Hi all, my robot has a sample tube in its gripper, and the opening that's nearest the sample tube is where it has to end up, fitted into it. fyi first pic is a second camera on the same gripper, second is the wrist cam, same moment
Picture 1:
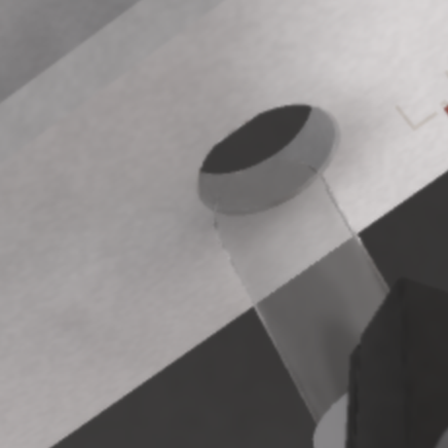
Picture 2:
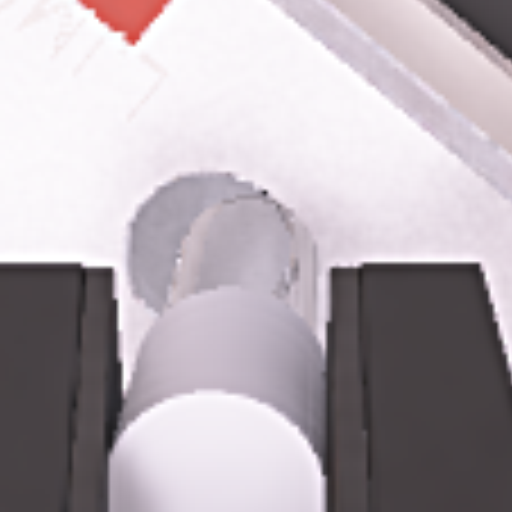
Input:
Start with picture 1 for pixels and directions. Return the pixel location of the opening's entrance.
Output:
(269, 161)
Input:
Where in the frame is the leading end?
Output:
(265, 197)
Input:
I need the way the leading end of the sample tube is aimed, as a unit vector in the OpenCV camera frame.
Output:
[-0.45, -0.77, 0.45]
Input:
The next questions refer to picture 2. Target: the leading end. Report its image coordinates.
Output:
(249, 258)
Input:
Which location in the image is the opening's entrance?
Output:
(209, 255)
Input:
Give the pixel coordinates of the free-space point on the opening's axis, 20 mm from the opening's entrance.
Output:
(194, 358)
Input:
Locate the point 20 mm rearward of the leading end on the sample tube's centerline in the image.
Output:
(231, 375)
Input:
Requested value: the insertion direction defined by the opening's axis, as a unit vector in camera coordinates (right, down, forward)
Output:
[0.02, -0.31, 0.95]
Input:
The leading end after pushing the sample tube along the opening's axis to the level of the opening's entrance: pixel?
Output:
(250, 253)
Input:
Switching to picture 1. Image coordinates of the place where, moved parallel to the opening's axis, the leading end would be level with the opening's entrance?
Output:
(258, 186)
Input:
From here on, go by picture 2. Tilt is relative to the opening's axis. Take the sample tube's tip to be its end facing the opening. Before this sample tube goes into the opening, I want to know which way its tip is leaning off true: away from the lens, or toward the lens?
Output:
Toward the lens
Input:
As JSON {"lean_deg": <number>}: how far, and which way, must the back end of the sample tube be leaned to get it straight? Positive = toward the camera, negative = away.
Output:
{"lean_deg": 2}
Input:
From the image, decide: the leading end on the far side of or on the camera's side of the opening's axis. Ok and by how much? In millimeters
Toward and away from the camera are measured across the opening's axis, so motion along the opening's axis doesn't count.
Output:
0.5 mm to the camera's side
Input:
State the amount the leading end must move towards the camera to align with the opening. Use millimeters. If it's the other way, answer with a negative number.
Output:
-0.5
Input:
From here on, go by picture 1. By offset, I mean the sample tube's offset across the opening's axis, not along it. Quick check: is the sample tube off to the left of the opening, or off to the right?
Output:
It's off to the left.
